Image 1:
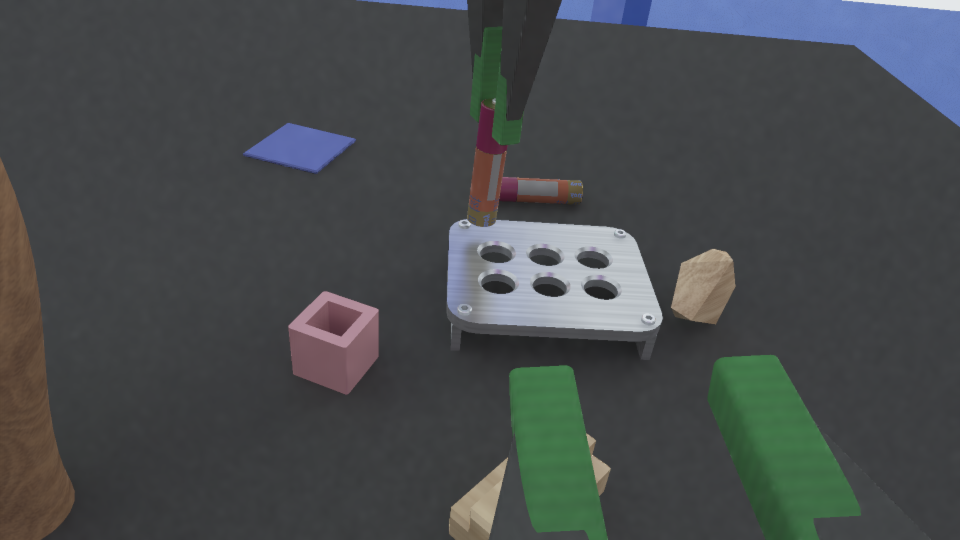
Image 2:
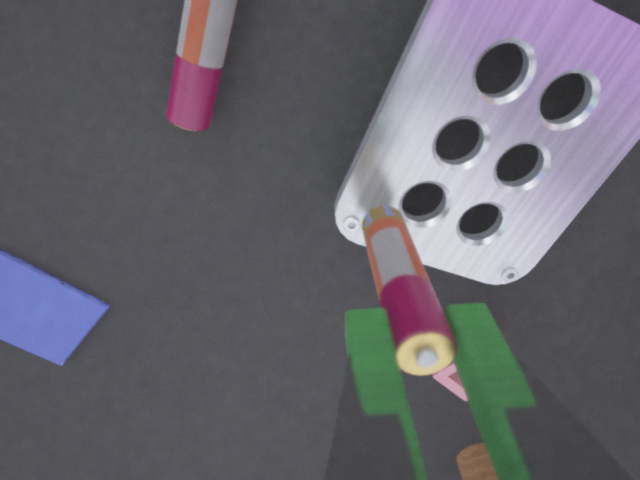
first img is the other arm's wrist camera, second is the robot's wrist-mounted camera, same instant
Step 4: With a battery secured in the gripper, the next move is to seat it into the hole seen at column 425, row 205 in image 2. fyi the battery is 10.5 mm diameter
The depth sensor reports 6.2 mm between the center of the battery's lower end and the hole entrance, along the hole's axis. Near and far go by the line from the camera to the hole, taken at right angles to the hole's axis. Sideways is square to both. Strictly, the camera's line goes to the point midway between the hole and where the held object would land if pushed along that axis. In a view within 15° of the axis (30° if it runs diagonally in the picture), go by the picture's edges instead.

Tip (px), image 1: (481, 220)
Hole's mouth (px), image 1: (496, 251)
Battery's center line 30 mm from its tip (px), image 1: (492, 143)
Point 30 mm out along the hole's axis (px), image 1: (505, 176)
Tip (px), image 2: (382, 223)
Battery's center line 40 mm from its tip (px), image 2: (420, 337)
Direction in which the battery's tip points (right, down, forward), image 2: [-0.03, -0.53, 0.84]
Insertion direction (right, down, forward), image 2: [-0.03, -0.57, 0.82]
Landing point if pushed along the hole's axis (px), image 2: (378, 211)
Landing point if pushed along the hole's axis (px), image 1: (479, 234)
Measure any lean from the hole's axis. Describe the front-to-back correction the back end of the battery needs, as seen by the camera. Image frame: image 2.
Leaning away from the camera
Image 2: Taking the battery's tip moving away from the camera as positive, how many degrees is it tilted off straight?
2°
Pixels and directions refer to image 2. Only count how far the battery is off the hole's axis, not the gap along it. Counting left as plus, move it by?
-11 mm
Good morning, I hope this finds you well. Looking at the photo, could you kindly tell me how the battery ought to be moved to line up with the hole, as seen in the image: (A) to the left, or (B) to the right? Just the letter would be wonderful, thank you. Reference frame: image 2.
B
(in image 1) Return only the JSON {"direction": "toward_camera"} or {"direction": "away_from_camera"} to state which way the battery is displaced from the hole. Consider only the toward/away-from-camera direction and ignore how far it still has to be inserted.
{"direction": "away_from_camera"}
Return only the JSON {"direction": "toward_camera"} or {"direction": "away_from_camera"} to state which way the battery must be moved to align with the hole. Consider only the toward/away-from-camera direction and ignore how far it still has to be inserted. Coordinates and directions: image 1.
{"direction": "toward_camera"}
